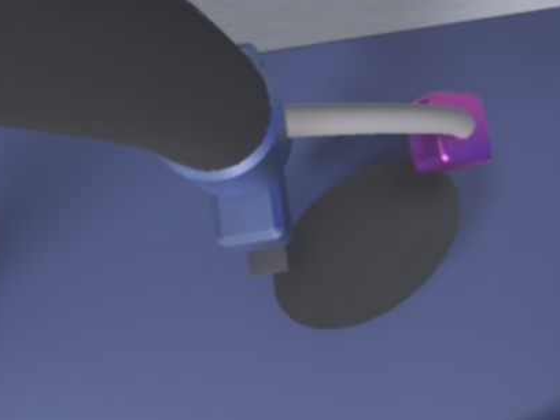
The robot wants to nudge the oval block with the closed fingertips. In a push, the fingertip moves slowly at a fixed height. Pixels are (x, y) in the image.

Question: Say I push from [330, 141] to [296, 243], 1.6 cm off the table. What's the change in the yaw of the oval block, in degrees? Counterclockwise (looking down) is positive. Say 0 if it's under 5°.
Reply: 19
